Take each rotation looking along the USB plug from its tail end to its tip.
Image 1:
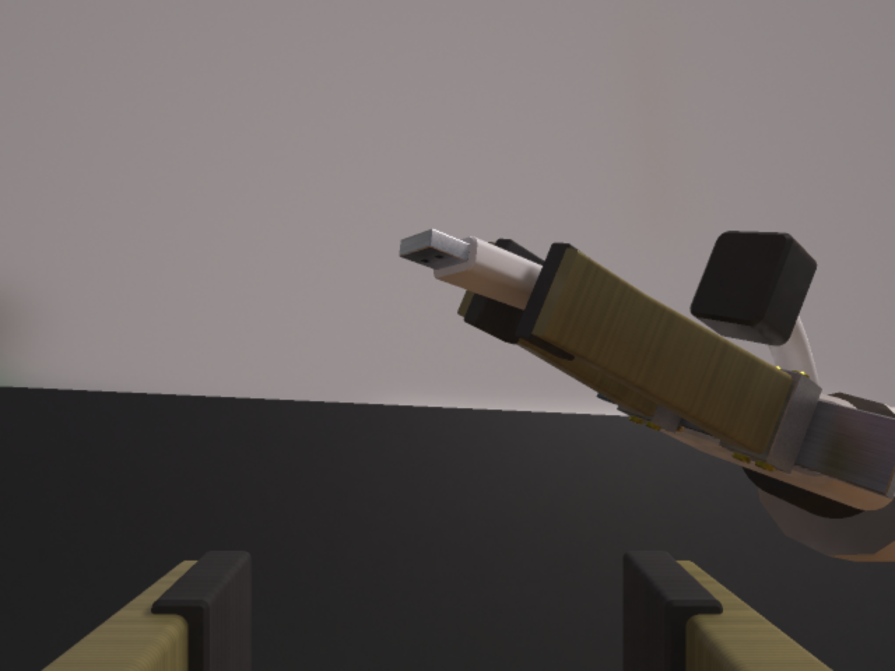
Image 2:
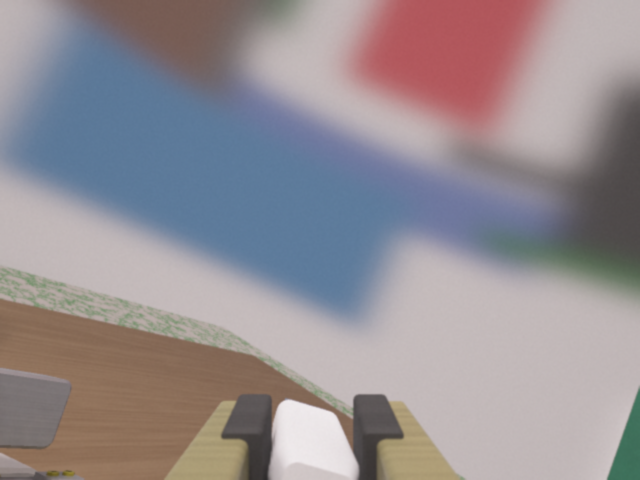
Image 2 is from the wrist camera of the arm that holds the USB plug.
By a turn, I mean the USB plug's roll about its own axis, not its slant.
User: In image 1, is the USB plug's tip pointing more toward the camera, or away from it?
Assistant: Toward
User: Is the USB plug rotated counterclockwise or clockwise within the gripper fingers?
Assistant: Clockwise
